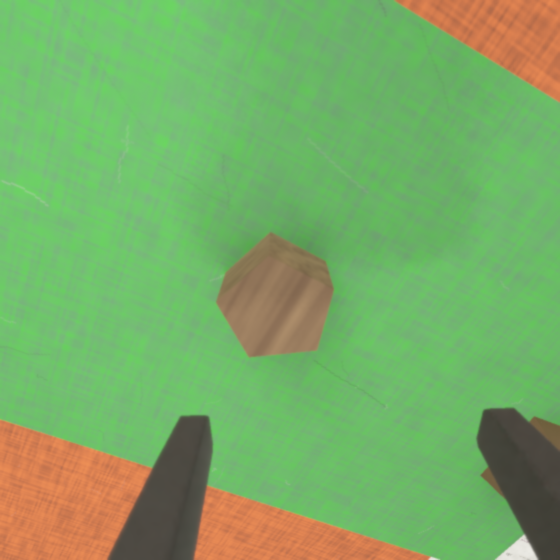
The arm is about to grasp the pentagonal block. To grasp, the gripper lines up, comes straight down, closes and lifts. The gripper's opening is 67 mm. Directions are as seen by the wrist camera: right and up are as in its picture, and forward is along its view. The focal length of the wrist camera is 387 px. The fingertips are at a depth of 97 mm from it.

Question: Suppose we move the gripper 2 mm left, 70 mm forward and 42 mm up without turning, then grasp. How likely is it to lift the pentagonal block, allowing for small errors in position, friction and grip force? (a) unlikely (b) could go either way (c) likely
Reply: a

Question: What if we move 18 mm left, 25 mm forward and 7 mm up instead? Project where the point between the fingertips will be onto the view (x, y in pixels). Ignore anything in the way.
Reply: (275, 374)

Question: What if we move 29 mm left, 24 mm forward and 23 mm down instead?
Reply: (239, 473)

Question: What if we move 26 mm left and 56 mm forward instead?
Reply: (254, 374)

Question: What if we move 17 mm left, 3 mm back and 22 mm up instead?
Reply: (278, 342)
